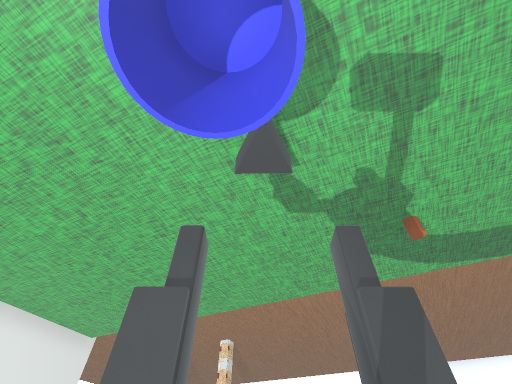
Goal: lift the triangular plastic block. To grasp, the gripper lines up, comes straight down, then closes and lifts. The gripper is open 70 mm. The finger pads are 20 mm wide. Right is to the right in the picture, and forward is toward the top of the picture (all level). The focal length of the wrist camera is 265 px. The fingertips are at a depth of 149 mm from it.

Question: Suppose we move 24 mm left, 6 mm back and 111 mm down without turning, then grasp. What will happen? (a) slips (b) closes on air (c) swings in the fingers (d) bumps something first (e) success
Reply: d

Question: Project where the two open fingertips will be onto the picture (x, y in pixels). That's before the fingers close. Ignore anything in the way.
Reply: [197, 137] and [276, 137]
